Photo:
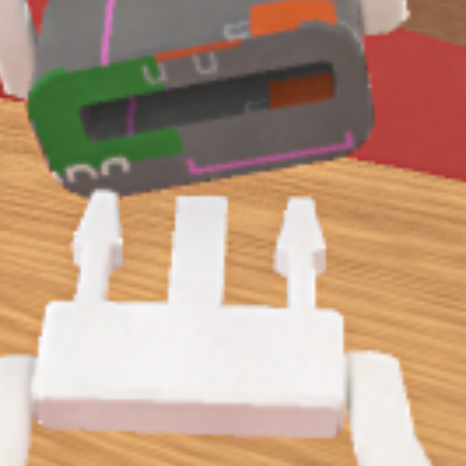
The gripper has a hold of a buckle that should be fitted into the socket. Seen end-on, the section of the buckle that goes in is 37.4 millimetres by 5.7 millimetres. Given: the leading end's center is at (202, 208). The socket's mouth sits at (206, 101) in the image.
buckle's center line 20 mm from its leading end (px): (195, 301)
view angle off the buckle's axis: 42°
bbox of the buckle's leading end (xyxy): [92, 191, 313, 226]

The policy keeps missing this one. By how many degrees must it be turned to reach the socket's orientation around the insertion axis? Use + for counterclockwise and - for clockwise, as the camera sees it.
13°

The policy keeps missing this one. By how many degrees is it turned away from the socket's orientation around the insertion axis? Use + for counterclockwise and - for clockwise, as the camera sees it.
-13°

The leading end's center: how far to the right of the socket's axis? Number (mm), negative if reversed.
-0.6
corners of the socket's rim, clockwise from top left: (75, 107), (331, 59), (339, 98), (88, 143)

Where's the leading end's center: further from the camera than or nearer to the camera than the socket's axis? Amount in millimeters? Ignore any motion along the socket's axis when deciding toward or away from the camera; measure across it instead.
15.0 mm further

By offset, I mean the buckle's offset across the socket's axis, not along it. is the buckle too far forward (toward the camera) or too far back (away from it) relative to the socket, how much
too far back, 15.0 mm
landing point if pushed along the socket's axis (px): (202, 178)
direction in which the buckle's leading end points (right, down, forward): [0.03, -0.78, 0.62]
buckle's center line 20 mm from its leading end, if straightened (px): (202, 300)

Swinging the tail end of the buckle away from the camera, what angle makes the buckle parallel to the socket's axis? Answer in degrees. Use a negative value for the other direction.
-1

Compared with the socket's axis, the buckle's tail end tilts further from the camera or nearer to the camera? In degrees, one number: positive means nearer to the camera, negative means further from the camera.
-1

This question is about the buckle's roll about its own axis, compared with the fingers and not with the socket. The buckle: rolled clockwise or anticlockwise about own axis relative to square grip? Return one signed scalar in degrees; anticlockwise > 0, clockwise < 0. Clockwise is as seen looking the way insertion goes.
0
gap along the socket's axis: 7.3 mm
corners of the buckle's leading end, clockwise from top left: (92, 191), (313, 198), (311, 226), (94, 219)
